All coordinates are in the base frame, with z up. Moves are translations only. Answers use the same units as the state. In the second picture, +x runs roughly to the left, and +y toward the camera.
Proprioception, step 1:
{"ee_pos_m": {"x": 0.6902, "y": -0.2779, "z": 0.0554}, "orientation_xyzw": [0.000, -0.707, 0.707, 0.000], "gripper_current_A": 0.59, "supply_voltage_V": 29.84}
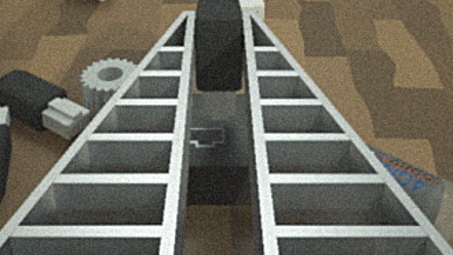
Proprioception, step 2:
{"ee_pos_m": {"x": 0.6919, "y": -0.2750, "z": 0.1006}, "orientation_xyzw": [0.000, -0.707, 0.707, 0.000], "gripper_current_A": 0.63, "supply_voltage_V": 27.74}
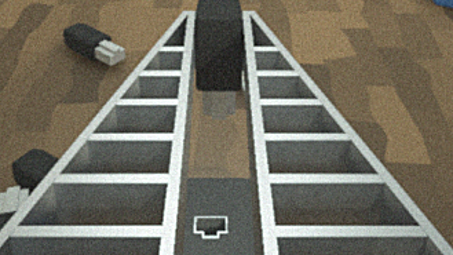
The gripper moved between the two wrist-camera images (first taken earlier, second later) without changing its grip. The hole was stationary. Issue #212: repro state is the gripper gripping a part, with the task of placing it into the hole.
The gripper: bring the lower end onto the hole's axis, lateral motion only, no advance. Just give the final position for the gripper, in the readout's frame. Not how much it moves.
{"x": 0.6951, "y": -0.2702, "z": 0.1006}

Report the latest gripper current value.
0.63 A

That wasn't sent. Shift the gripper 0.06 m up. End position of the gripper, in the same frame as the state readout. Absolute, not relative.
{"x": 0.6919, "y": -0.2750, "z": 0.1606}
